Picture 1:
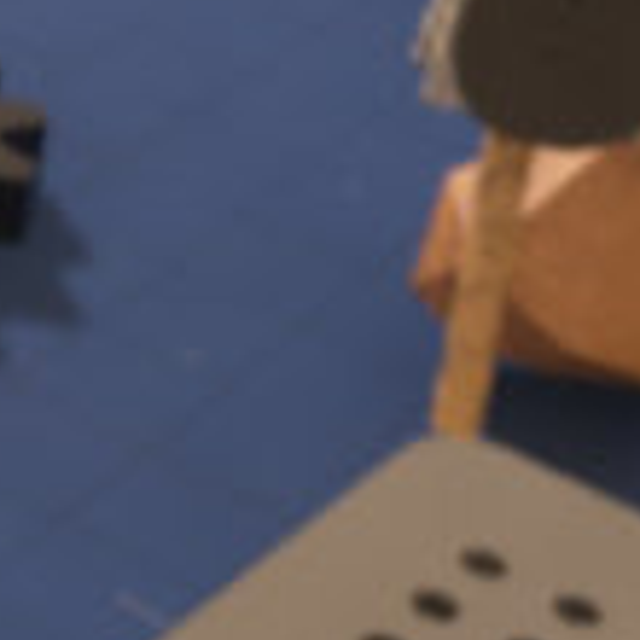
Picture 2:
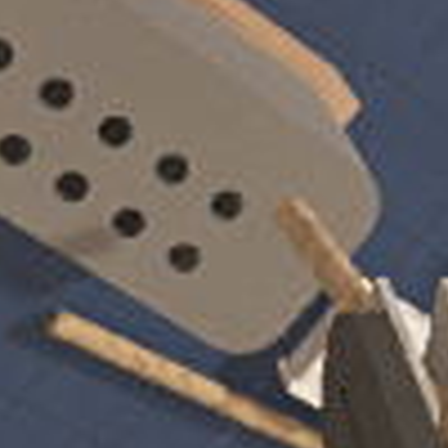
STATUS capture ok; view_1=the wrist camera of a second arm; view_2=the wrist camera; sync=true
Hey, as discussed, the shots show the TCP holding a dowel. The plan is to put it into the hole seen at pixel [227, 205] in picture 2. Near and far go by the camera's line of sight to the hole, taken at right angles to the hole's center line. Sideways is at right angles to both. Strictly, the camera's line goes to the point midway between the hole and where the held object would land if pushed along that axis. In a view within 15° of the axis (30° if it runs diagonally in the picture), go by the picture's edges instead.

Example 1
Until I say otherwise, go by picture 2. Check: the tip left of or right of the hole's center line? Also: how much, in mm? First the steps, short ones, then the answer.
Tip at [291, 214], hole at [227, 205]
Gap along the axis ≈ 10.6 mm
Pushed straight in, it lands at [272, 176]
Its miss has a component of 53.6 px right
Scale that way ≈ 8.07 px/mm
Offset = 53.6 / 8.07 = 6.6 mm
=> Right, 6.6 mm
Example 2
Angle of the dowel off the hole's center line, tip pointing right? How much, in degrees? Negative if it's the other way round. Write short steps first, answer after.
Tip at [291, 214]
30 mm back along its center line: [382, 337]
If it were straight, that would be at [352, 345]
The difference has a component of 30.4 px right
At about 9.7 px/mm, that's 30.4 / 9.7 = 3.1 mm
Its tail end leans asin(3.1 / 30) = 6° that way, so its tip points left
=> -6
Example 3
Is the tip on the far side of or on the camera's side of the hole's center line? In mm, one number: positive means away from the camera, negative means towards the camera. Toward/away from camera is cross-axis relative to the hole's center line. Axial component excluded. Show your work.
Picture 2: tip at [291, 214], hole at [227, 205]
Picture 1: tip at [455, 427], hole at [484, 563]
Let g be the gap along the axis, d the offset away from picture 2's camera, and s the offset to the right in picture 2
s ≈ 6.6 mm
In picture 2 it looks 3.8 mm out along the axis: 0.47 g + 0.88 d - 0.03 s = 3.8
In picture 1 it looks 11.1 mm out along the axis: 0.82 g + 0.38 d + 0.43 s = 11.1
Solving: g = 10.6 mm, d = -1.1 mm
=> -1.1
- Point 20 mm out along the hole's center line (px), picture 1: [533, 382]
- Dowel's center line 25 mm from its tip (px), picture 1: [504, 177]
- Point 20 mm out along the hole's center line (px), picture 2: [259, 283]
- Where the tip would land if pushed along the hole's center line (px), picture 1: [431, 521]
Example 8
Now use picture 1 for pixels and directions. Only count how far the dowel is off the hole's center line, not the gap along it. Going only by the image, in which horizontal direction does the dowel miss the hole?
Leftward
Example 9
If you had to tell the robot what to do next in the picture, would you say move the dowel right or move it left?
I'd say move it right.
